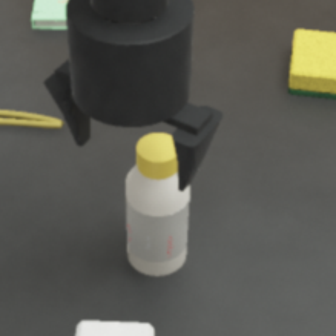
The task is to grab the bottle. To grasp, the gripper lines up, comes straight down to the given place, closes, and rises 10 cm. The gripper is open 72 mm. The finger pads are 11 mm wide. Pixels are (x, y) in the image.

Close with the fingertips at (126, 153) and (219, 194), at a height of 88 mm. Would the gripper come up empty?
No
